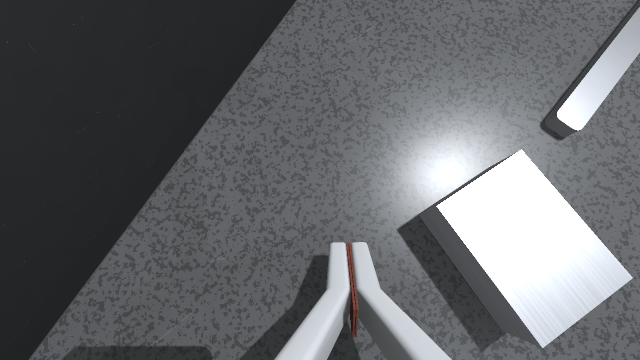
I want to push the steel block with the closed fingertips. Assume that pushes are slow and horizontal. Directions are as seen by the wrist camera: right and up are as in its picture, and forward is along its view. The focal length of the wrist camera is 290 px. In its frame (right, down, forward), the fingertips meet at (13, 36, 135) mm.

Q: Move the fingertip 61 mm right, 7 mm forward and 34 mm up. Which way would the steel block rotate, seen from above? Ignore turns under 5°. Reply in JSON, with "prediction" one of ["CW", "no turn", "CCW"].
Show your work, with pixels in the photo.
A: The push goes from (348, 256) to (471, 184).
In the photo, it goes mostly right.
The center of mass is at (511, 242).
The push's line passes above the center of mass.
Pushing right, above the center of mass, turns it clockwise.
Answer: {"prediction": "CW"}
